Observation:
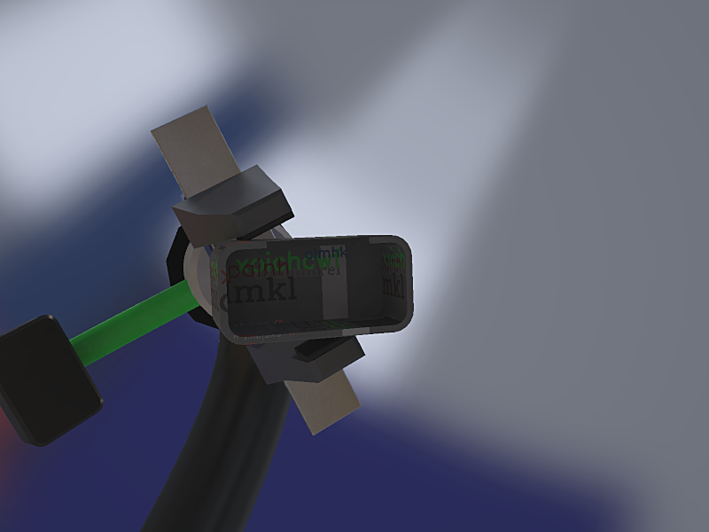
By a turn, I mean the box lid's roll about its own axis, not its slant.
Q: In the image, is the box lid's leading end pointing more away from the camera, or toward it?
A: Toward

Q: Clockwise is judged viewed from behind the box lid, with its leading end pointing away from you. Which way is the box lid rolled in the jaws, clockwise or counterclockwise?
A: Counterclockwise
